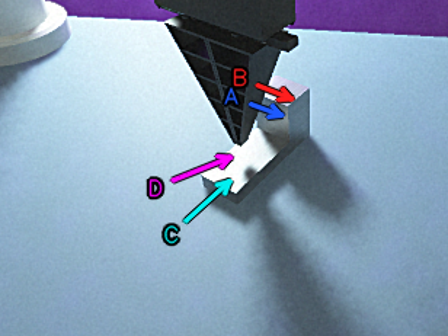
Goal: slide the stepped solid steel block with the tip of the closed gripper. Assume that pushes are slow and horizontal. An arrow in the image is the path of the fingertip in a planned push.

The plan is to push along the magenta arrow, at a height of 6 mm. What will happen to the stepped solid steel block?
It slides, and turns counterclockwise by about 10° (seen from above).
